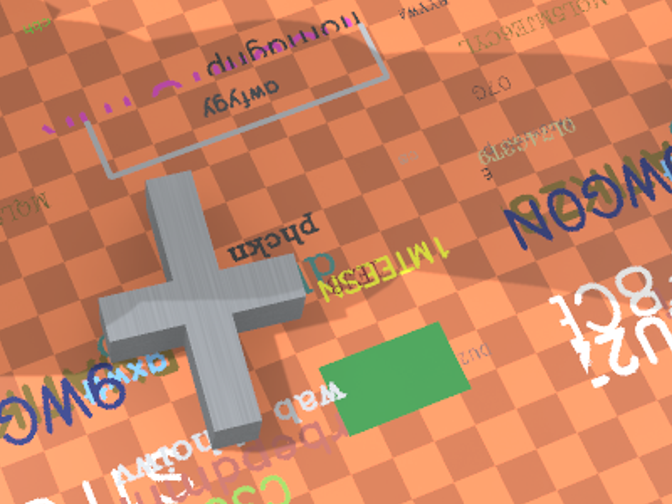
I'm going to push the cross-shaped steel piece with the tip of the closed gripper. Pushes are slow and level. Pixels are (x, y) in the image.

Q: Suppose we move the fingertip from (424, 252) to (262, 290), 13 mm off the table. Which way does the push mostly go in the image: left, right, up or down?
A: left

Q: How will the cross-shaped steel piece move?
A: It slides along with almost no turn.
